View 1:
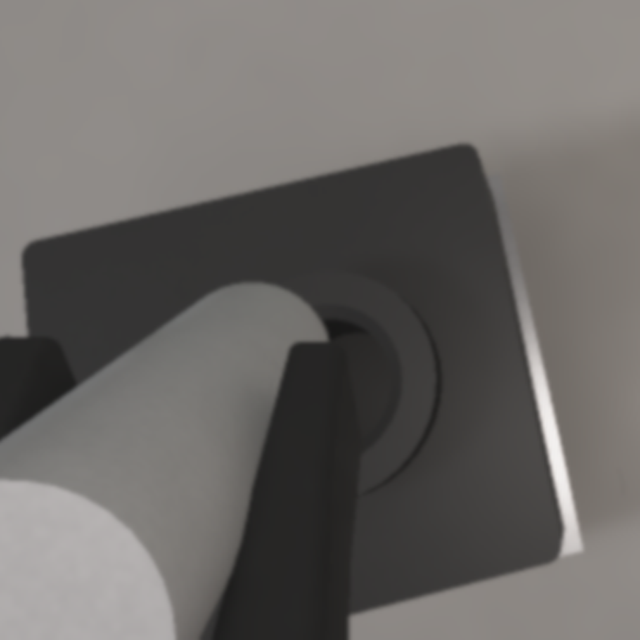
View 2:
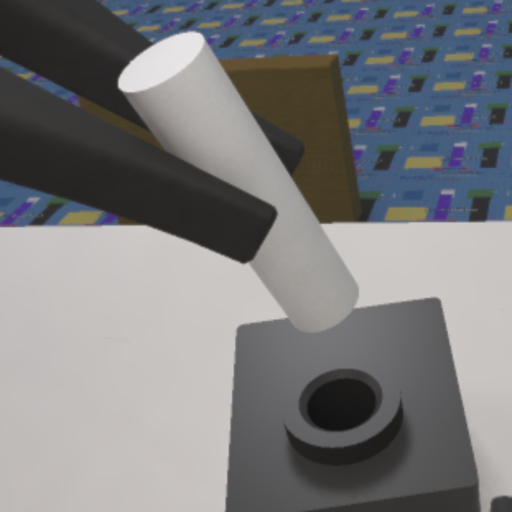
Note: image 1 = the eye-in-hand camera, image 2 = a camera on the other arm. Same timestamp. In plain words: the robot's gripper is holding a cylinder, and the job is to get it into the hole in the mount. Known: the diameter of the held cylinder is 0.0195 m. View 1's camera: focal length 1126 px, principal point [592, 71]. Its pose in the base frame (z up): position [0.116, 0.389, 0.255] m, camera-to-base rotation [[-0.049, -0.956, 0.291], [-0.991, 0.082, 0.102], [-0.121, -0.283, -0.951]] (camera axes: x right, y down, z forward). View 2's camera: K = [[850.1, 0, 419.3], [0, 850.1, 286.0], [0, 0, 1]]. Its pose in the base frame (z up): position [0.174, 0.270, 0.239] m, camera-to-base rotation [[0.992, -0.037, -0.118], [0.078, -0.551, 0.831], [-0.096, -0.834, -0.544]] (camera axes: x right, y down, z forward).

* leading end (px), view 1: [250, 362]
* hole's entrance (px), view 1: [323, 384]
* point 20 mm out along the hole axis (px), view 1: [291, 376]
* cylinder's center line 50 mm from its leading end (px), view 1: [127, 503]
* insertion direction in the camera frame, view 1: [-0.01, 0.32, 0.95]
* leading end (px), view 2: [324, 302]
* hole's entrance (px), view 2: [340, 399]
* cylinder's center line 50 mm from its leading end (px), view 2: [224, 155]
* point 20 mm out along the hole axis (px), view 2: [330, 349]
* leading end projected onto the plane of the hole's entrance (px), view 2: [344, 395]
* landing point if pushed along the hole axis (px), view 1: [315, 379]
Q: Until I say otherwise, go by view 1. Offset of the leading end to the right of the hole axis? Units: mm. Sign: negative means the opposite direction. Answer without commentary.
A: -1.3
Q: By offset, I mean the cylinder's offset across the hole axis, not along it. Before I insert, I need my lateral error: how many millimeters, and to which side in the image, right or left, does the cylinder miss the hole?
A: 1.3 mm, left
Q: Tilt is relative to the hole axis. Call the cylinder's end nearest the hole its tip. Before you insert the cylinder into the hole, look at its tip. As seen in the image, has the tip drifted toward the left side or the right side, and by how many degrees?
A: The left side, 6 degrees
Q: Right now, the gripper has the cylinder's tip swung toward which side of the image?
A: Left
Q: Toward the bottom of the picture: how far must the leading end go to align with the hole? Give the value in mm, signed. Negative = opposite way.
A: 0.7
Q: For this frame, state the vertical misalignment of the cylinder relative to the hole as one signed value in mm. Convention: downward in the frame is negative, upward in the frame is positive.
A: +0.7 mm
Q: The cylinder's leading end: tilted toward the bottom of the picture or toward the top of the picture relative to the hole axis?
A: up
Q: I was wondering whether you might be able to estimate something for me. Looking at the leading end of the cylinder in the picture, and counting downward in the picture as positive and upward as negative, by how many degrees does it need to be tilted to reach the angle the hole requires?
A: +16°
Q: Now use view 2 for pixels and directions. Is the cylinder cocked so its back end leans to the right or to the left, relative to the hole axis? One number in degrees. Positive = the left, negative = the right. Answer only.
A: 17
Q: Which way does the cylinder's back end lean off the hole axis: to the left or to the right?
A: left
